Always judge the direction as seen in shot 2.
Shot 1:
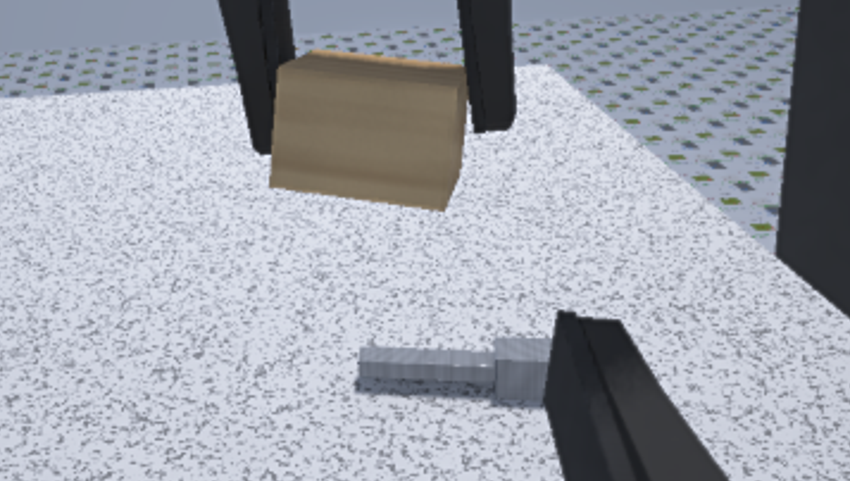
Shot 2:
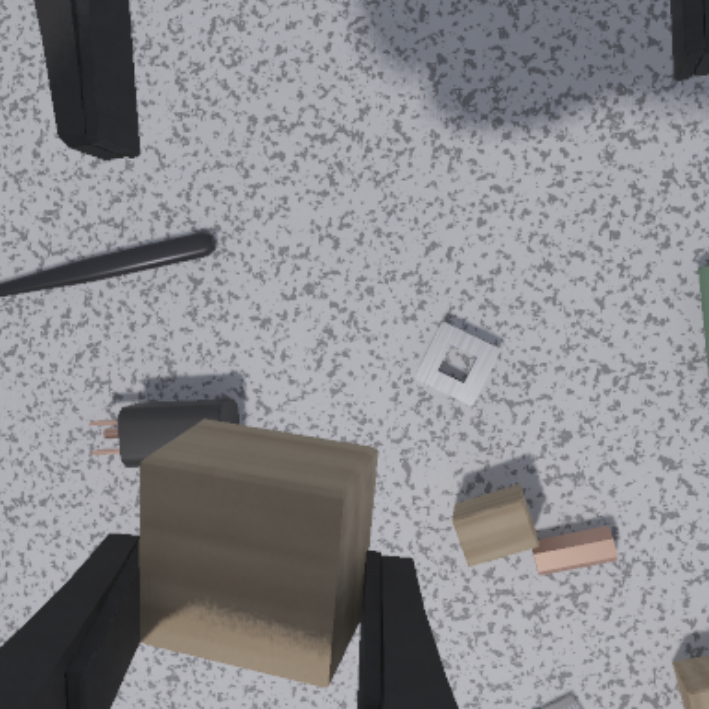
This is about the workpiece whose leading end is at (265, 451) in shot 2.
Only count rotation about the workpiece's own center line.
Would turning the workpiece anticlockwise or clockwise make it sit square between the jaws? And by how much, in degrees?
13 degrees anticlockwise
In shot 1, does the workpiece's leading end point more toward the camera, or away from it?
toward
